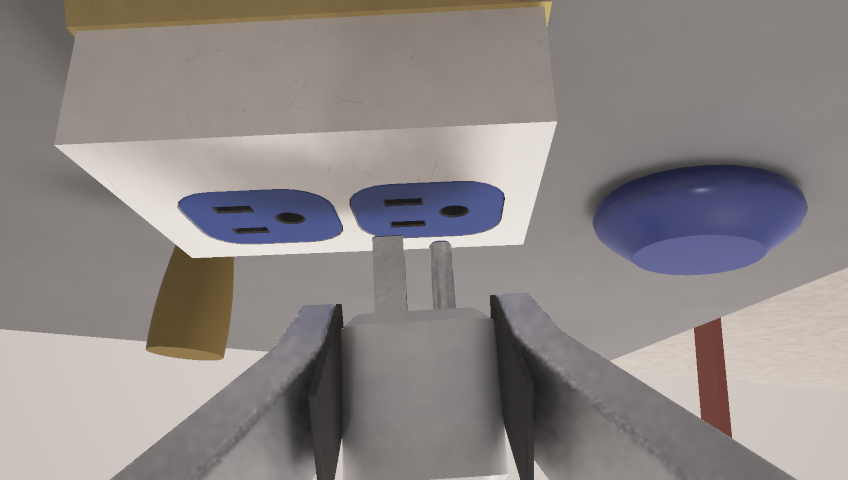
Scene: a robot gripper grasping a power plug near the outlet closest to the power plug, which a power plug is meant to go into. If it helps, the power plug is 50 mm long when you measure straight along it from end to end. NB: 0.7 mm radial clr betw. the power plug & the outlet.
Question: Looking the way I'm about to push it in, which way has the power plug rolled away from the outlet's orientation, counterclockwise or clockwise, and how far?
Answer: Clockwise, 3°.
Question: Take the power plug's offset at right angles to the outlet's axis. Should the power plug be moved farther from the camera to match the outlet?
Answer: Yes
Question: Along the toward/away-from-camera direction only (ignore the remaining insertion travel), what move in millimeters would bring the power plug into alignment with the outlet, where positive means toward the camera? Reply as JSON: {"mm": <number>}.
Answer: {"mm": -4.2}
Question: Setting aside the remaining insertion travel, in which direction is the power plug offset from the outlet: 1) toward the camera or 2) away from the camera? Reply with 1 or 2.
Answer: 1
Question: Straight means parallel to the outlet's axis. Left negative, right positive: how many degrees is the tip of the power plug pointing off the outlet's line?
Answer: -2°
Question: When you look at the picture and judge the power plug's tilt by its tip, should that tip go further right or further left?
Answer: The tip should go further right.
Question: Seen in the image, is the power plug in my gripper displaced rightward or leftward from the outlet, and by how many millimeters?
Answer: Leftward, 3.6 mm
